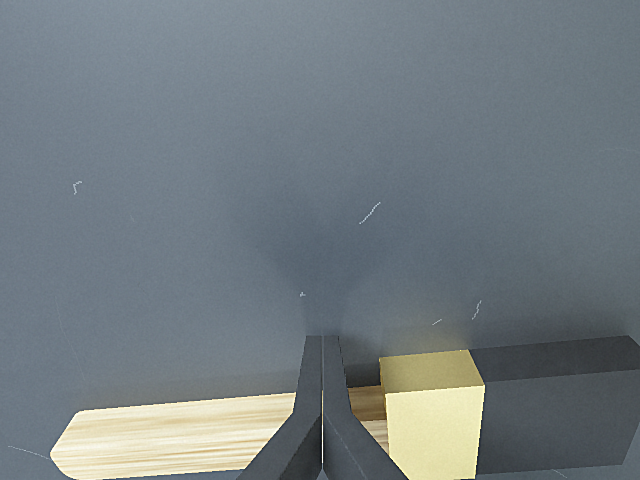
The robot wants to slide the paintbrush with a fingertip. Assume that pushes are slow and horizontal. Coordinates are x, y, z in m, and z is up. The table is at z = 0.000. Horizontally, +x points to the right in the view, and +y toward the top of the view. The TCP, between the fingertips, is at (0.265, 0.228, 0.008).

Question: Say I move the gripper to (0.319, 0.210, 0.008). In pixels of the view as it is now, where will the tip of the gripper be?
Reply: (508, 409)

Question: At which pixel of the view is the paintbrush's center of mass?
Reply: (383, 422)

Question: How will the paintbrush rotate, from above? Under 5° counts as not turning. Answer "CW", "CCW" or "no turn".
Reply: CW
